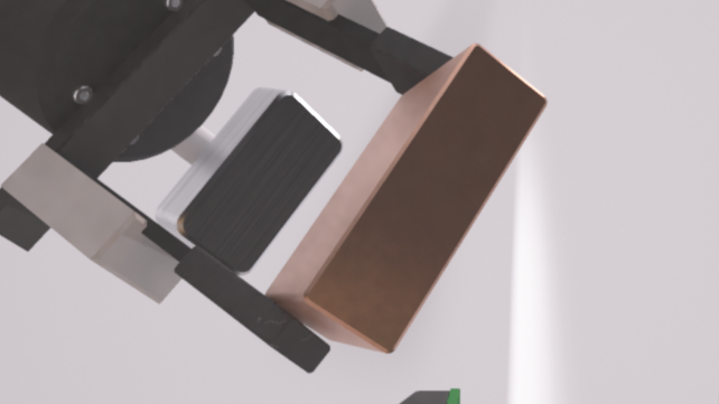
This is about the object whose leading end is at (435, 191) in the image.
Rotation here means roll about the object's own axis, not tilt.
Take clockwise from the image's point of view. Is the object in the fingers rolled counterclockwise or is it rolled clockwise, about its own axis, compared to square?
Counterclockwise

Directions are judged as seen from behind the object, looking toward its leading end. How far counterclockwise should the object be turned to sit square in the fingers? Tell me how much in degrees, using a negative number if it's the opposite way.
4.9
